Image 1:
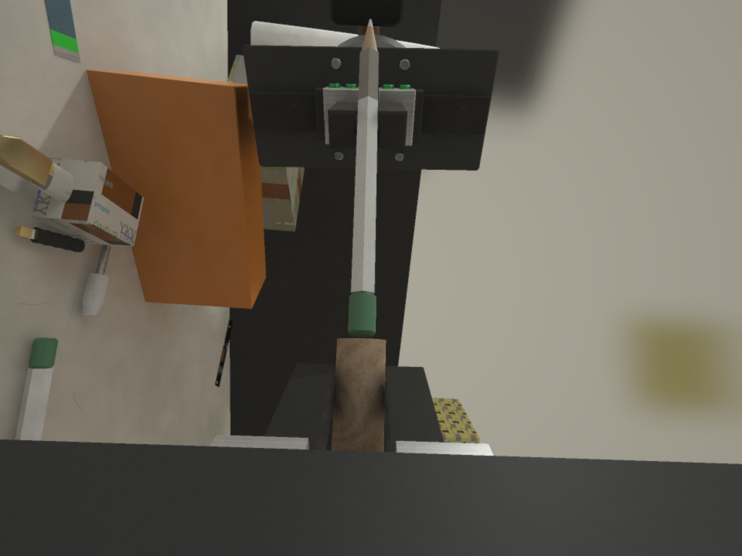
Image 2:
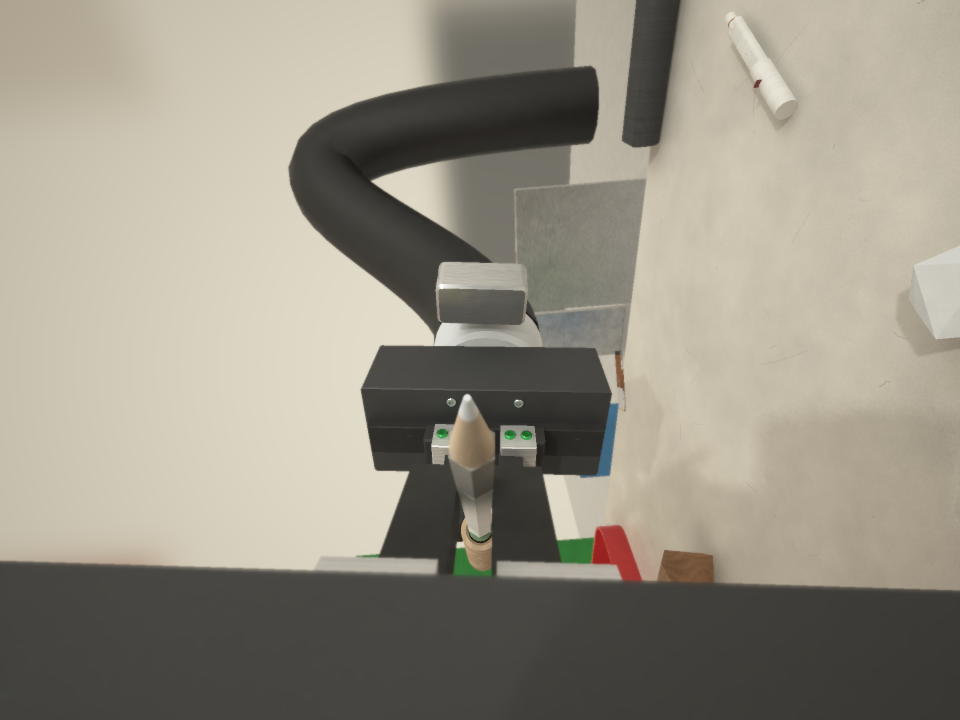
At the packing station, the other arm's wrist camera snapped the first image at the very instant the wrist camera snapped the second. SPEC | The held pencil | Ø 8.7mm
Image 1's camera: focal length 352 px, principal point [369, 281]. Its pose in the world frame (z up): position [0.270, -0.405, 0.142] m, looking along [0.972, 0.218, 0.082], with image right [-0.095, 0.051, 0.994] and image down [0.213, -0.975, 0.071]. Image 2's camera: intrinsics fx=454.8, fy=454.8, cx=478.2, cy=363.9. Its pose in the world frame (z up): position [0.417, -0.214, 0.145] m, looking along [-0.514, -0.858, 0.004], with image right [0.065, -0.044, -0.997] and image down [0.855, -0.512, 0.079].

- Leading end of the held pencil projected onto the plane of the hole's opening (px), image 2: [480, 530]
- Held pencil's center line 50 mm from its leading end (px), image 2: [478, 508]
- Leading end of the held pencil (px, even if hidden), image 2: [480, 529]
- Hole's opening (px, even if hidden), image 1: [361, 339]
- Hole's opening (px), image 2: [480, 529]
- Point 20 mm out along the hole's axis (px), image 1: [363, 277]
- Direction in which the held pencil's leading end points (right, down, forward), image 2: [0.02, 0.45, 0.89]
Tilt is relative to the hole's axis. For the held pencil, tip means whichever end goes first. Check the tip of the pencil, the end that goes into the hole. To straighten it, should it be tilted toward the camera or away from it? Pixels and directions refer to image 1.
Away from it
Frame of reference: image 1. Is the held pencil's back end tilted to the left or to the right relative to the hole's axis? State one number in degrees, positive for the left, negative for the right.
0
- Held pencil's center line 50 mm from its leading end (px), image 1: [365, 194]
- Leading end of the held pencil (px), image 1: [361, 335]
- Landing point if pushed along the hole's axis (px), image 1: [361, 339]
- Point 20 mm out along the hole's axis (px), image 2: [479, 518]
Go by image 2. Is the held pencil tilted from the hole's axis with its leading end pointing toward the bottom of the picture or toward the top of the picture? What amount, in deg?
Up, 4 degrees
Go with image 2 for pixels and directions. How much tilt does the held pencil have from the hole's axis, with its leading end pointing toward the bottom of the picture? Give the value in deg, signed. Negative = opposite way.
-4
